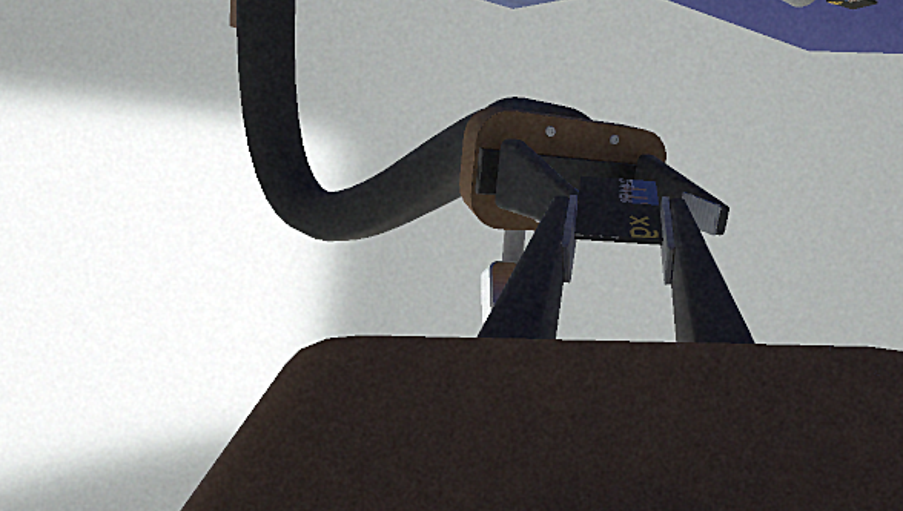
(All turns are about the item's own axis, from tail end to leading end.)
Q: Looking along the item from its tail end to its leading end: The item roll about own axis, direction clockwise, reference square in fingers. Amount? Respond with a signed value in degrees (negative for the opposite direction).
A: 4

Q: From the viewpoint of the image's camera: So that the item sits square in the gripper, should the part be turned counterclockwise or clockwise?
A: counterclockwise
